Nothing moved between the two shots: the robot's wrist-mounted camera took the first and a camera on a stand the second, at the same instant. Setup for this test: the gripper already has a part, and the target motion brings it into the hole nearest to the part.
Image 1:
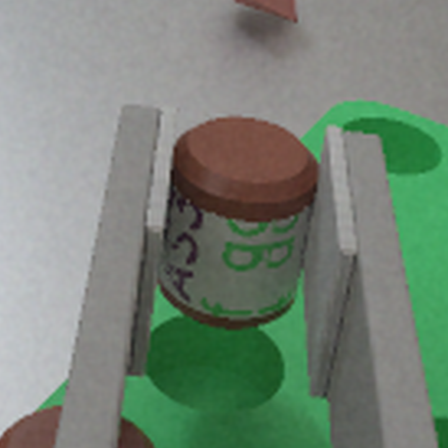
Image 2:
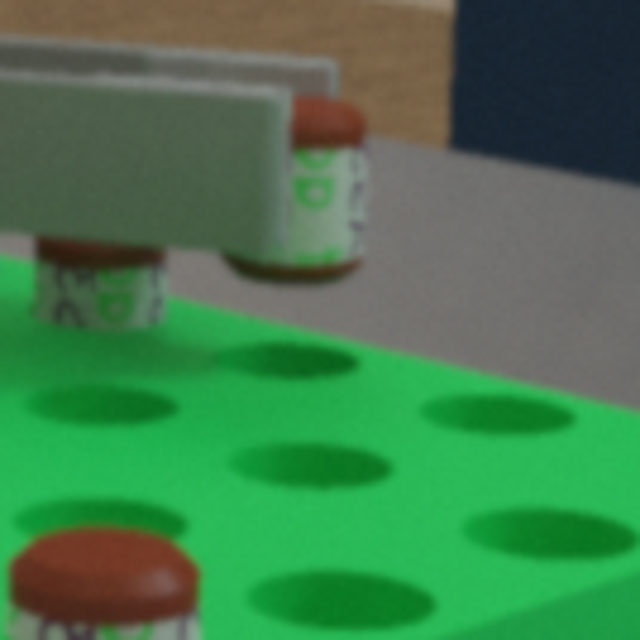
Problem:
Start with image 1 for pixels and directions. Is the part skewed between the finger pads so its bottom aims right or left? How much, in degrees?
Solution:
0°

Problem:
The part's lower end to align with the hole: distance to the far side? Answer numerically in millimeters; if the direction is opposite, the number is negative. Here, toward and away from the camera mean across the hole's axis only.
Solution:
-0.1

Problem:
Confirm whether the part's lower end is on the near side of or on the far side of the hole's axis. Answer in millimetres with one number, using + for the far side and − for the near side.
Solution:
0.1

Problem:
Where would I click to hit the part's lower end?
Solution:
(225, 291)

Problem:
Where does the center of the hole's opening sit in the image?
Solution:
(213, 360)

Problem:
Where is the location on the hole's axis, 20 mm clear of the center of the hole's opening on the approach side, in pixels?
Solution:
(230, 256)

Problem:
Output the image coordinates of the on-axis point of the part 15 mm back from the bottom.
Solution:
(238, 209)

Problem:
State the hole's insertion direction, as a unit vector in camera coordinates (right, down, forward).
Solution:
[-0.13, 0.90, 0.41]

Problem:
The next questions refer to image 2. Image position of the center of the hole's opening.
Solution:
(287, 360)

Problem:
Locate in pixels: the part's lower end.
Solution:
(290, 273)

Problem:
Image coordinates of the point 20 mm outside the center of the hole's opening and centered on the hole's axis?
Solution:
(291, 230)

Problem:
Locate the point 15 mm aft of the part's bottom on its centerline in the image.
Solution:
(293, 174)

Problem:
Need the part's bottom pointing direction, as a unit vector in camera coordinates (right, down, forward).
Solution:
[-0.01, 0.98, 0.19]

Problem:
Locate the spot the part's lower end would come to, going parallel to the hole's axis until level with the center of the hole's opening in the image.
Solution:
(287, 360)

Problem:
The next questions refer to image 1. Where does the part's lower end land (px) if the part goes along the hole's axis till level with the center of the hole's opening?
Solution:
(213, 359)
